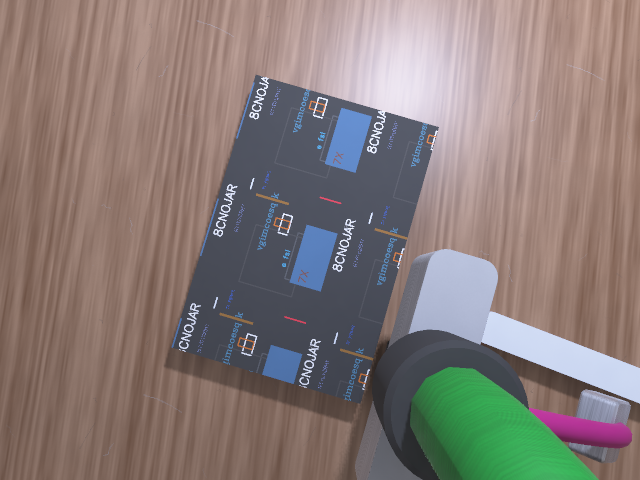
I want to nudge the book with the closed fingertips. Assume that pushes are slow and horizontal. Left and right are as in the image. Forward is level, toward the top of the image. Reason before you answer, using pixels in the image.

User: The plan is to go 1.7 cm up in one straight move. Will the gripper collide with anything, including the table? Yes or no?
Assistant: Path of the gripper's tip: (396, 355) to (399, 358)
Height above the table: 0.8 cm to 2.5 cm
Nothing is in the way.
Answer: No
